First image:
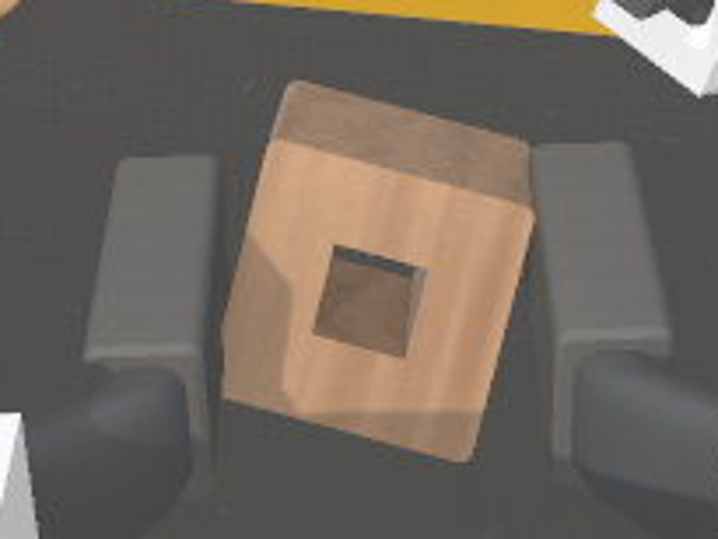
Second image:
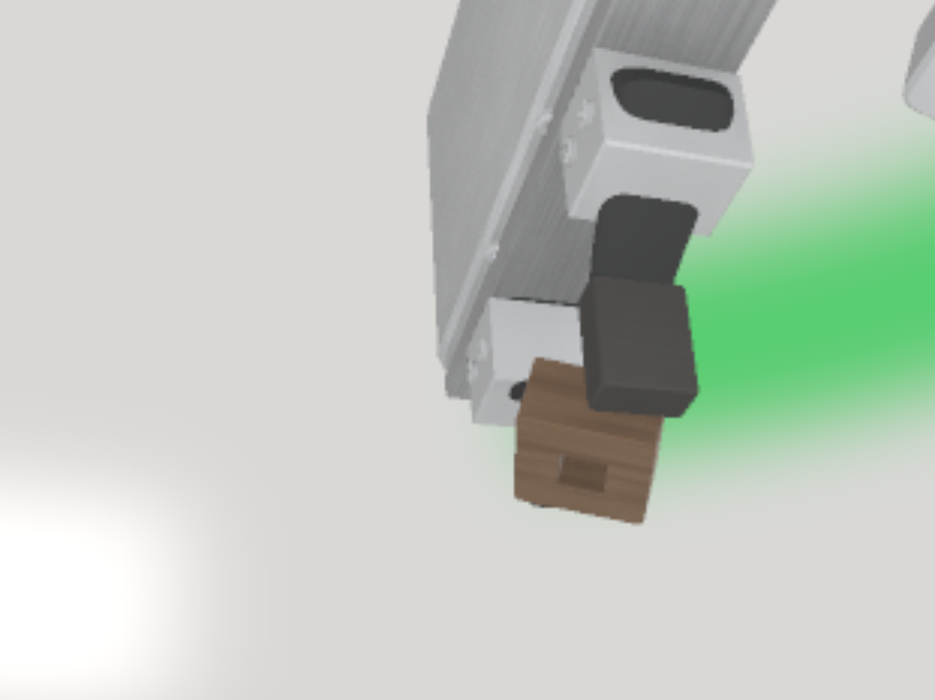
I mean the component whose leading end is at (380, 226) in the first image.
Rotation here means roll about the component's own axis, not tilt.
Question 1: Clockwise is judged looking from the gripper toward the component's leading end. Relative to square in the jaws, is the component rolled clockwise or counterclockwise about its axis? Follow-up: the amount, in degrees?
Clockwise, 15 degrees

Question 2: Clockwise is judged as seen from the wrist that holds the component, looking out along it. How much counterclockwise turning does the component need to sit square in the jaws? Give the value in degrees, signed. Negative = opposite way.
+15

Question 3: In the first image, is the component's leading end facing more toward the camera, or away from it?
Away
